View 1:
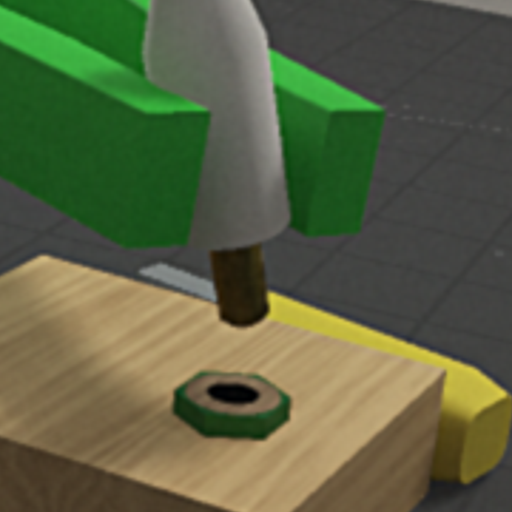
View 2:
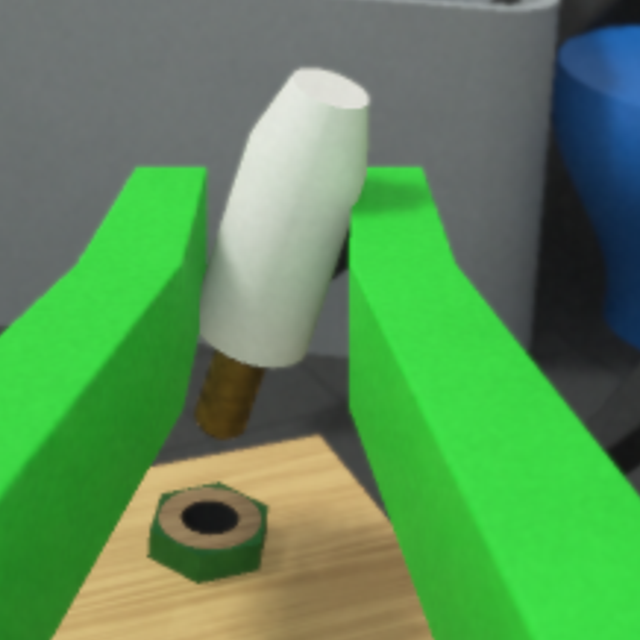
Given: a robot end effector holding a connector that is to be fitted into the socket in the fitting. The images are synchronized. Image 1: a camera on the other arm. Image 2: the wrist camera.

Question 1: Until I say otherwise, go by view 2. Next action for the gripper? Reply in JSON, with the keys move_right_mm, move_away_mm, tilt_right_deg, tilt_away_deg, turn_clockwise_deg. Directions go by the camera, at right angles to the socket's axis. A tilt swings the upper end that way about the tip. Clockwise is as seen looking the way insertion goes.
{"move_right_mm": 0.0, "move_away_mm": -0.7, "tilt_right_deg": -13, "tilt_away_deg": 5, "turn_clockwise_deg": 0}
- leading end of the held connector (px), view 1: (245, 319)
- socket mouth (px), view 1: (233, 393)
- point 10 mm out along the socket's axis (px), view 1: (242, 307)
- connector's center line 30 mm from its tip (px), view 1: (204, 46)
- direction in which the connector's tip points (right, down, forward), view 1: [0.11, 0.87, 0.49]
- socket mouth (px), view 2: (210, 517)
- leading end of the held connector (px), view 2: (217, 426)
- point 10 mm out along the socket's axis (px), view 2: (217, 419)
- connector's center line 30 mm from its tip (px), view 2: (308, 155)
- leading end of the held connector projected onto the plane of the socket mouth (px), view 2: (210, 513)
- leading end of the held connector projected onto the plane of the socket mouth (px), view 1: (237, 396)
